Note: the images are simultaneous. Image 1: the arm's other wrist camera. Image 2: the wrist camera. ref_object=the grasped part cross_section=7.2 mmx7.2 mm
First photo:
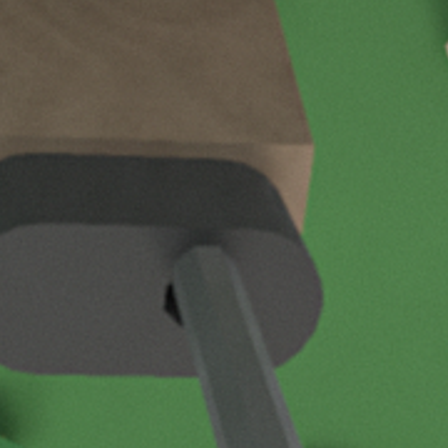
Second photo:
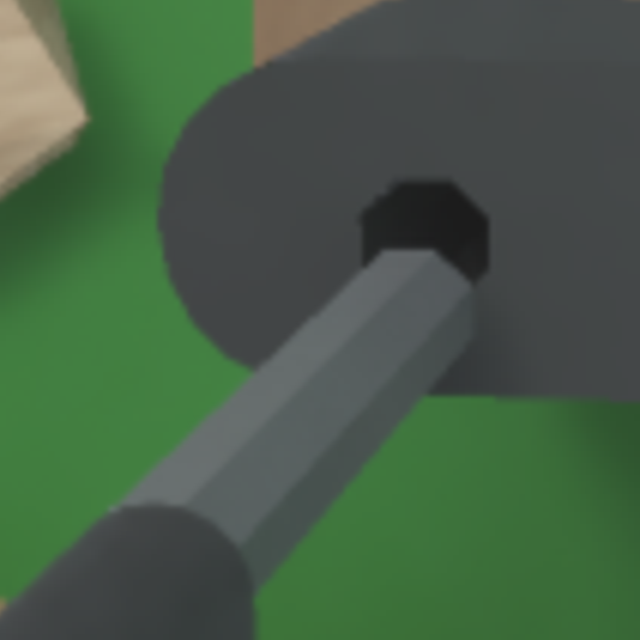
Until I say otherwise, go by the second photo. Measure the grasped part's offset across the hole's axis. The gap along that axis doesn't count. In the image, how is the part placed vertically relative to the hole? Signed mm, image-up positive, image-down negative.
-3.8 mm

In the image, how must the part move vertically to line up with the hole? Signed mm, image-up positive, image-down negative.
+3.8 mm

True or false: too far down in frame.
True
